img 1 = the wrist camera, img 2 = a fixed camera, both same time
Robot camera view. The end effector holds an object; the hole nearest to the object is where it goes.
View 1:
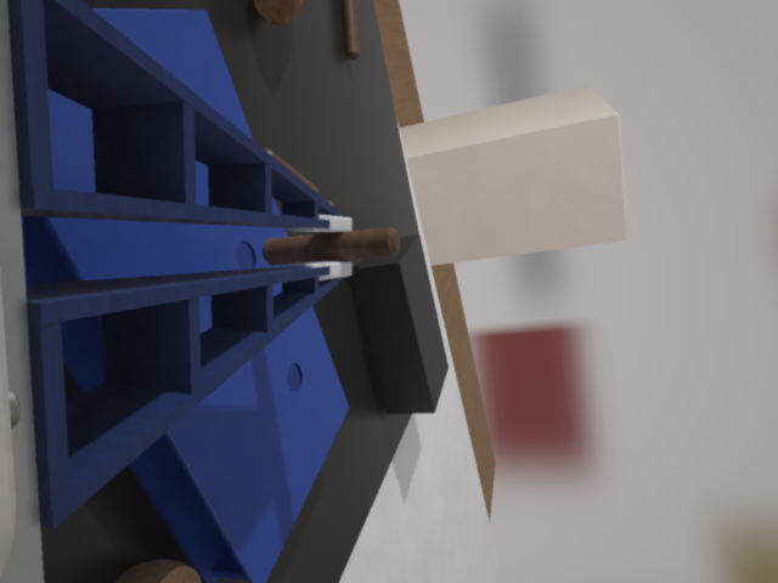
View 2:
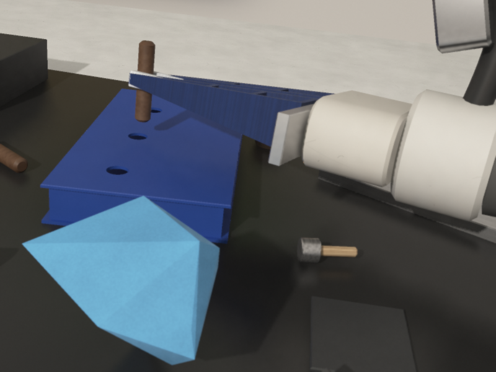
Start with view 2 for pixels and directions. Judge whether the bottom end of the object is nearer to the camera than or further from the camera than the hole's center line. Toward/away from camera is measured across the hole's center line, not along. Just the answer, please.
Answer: nearer
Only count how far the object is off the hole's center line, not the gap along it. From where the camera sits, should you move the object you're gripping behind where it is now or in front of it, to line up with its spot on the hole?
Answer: Behind
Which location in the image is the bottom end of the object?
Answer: (142, 120)
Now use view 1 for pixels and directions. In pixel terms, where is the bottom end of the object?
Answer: (267, 252)
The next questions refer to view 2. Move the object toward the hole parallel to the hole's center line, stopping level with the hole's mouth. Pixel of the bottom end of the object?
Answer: (141, 137)
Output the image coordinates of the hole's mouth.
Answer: (137, 136)
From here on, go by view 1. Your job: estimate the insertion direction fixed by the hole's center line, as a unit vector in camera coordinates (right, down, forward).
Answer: [-0.94, 0.11, 0.33]
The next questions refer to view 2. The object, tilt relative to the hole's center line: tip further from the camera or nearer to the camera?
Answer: nearer
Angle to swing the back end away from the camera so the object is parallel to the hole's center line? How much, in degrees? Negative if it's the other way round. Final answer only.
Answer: -3
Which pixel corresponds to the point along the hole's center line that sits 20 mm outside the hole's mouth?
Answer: (138, 104)
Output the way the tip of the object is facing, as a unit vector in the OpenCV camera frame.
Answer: [-0.12, 0.93, 0.35]
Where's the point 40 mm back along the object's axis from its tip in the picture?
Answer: (146, 54)
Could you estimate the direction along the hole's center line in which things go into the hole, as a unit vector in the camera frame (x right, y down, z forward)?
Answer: [-0.11, 0.91, 0.41]
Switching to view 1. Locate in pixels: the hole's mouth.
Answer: (246, 257)
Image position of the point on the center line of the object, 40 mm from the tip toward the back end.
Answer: (375, 243)
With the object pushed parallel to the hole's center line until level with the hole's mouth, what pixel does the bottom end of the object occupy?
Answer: (241, 256)
